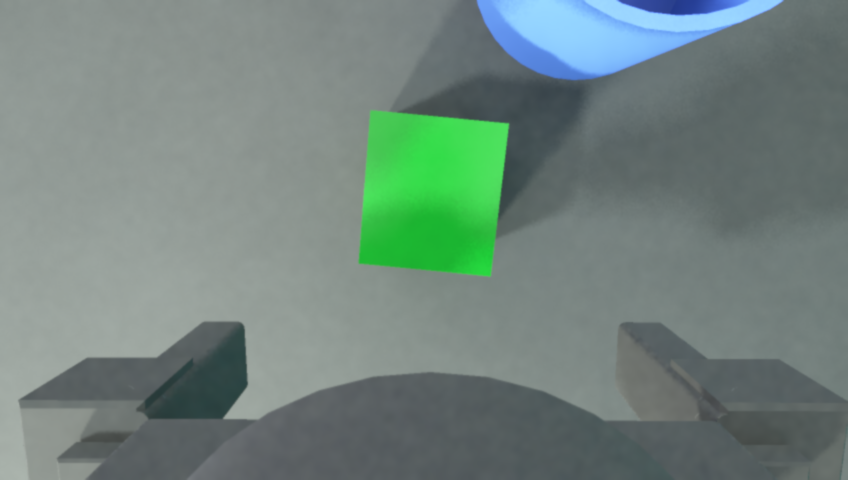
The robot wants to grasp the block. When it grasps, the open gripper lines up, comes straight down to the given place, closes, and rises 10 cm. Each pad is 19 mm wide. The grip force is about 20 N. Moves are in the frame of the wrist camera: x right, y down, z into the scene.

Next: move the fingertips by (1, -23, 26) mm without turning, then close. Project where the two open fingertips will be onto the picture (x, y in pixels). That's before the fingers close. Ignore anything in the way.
(276, 262) and (590, 262)

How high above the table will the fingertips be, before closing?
61 mm

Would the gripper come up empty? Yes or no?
Yes
